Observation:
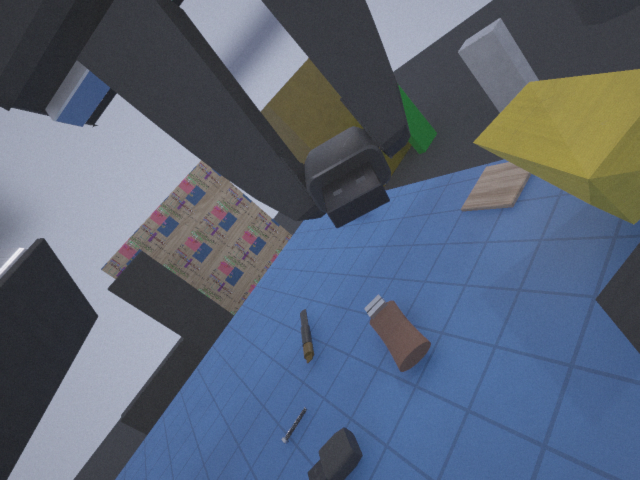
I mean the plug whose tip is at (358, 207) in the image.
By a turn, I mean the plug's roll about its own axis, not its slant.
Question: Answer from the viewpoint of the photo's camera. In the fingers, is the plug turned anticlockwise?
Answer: No
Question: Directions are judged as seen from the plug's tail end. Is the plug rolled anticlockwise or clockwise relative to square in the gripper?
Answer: Anticlockwise
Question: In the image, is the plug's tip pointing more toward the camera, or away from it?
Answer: Toward
